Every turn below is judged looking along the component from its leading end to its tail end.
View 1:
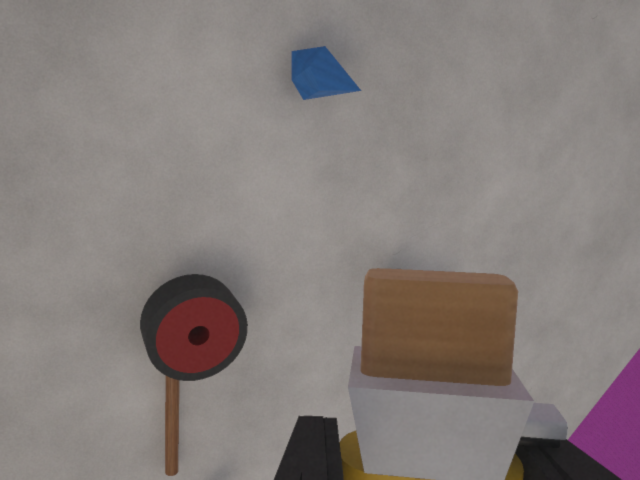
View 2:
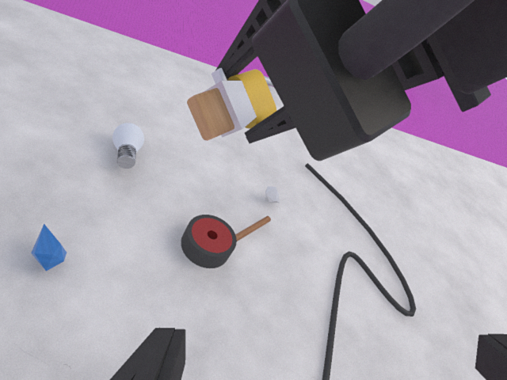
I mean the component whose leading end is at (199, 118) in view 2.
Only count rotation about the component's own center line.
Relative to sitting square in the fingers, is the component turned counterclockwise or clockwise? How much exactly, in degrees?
8.0 degrees clockwise

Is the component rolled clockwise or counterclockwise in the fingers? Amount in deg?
8.0 degrees clockwise
